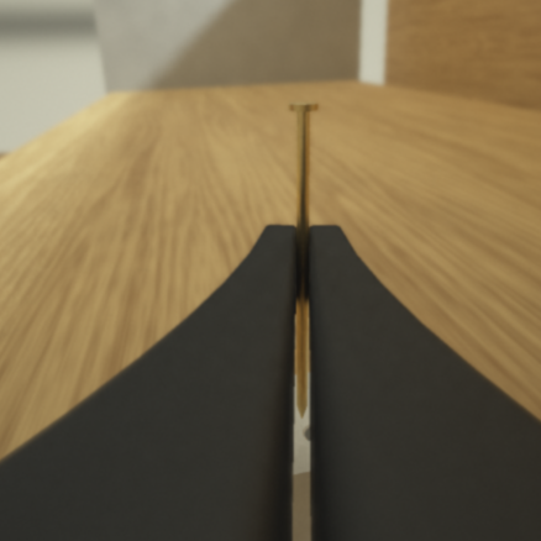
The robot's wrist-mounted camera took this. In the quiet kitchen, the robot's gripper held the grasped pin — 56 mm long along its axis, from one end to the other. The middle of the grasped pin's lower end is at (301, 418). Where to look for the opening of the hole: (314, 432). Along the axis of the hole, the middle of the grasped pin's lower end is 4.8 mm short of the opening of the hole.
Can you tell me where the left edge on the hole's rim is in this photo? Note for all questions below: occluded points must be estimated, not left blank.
(304, 432)
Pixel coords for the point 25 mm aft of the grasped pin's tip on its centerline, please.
(302, 295)
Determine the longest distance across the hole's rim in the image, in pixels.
20
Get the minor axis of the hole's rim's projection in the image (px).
16
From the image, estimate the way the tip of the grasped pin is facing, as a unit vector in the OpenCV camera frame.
[0.02, 0.96, 0.29]
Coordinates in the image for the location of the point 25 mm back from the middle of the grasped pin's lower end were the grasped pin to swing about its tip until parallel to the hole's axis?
(300, 296)
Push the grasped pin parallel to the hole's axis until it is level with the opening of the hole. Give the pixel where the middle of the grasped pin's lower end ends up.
(302, 439)
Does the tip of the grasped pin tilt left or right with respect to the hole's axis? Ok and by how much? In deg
1° left
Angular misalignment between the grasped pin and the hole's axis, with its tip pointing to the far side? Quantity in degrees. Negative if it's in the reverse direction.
-1
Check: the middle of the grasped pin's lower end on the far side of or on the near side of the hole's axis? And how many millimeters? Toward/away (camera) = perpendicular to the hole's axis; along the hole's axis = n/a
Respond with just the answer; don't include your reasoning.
1.5 mm to the near side
